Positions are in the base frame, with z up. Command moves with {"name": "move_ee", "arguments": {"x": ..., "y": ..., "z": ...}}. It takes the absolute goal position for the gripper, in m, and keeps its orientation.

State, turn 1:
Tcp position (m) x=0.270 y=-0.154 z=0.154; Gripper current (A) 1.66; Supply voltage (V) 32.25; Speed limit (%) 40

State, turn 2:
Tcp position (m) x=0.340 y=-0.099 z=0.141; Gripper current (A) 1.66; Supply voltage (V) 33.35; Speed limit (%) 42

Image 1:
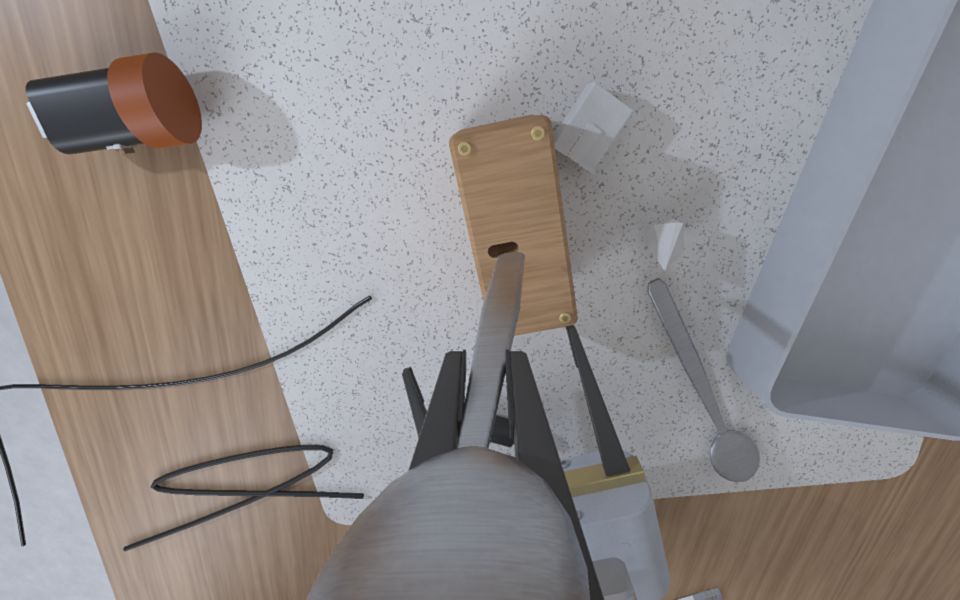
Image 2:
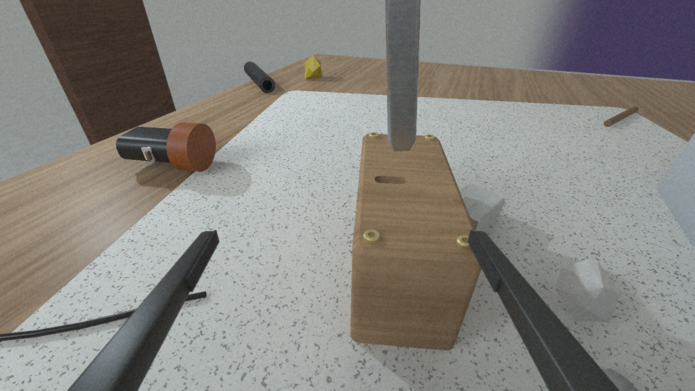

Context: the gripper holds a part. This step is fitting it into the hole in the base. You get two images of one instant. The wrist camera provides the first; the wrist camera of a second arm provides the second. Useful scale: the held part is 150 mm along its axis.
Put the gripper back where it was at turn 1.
{"name": "move_ee", "arguments": {"x": 0.270, "y": -0.154, "z": 0.154}}
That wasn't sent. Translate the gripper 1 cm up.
{"name": "move_ee", "arguments": {"x": 0.340, "y": -0.099, "z": 0.151}}
